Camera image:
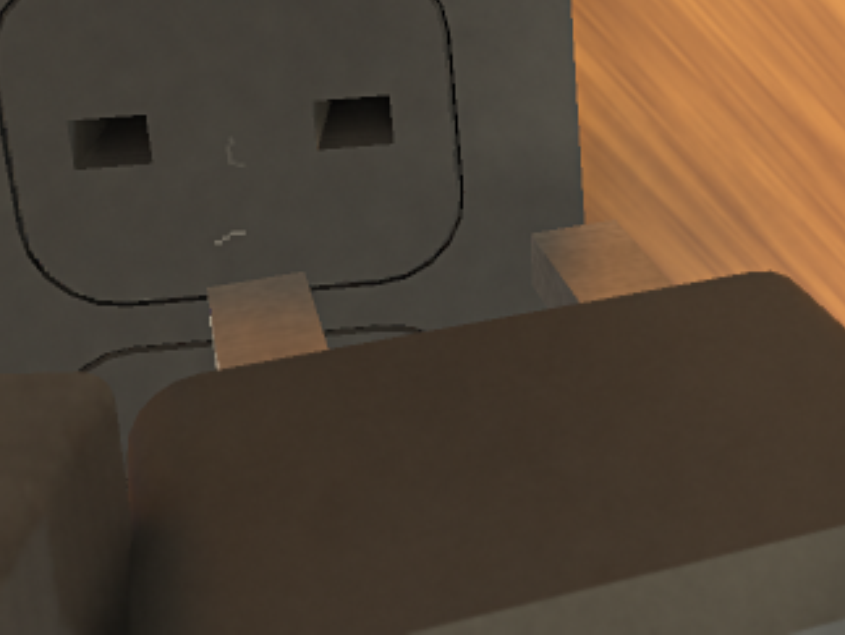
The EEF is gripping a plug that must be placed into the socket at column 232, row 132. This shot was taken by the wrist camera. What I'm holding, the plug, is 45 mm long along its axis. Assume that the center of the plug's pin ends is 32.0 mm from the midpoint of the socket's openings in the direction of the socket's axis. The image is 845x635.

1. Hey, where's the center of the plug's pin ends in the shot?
(420, 275)
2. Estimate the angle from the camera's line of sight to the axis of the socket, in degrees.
23 deg
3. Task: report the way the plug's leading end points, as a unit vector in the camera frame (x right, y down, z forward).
[-0.30, -0.23, 0.93]
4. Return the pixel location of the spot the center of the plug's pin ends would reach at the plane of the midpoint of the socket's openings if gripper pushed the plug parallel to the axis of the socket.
(431, 115)
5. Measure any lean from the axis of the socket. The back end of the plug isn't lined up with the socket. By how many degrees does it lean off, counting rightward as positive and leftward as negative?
+13°
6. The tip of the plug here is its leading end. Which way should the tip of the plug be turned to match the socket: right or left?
Right
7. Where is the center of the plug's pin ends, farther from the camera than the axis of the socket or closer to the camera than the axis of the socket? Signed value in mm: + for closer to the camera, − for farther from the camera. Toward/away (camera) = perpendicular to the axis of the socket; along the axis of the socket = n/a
+6.3
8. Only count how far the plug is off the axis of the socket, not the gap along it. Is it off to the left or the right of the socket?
right
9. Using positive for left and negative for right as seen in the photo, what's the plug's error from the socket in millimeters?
-17.0 mm
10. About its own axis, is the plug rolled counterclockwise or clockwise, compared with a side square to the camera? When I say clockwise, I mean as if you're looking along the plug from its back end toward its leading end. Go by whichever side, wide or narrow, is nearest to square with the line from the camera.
Clockwise
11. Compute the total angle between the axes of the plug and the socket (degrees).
14 deg
